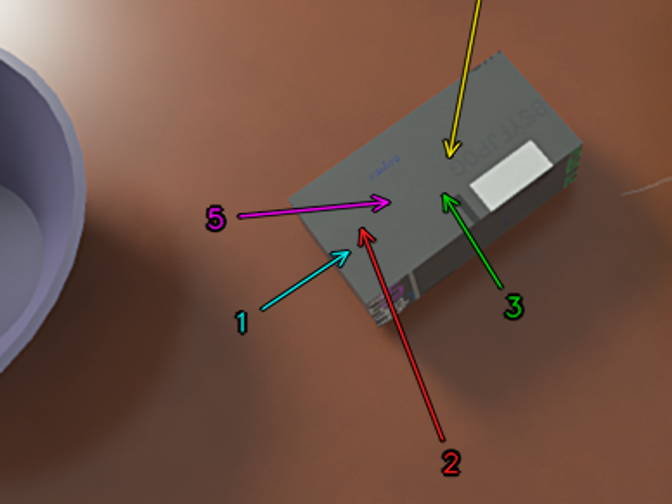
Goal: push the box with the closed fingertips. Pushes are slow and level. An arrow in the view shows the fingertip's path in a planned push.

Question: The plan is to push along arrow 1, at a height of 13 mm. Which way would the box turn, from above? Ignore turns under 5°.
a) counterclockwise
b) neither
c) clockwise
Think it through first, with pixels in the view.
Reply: The push goes from (262, 309) to (347, 252).
In the view, it goes mostly right.
The center of mass is at (439, 188). Projected to the push's height, it's at (440, 192).
The push's line passes through the center of mass.
Pushing right, through the center of mass, slides it with almost no turn.
Answer: b
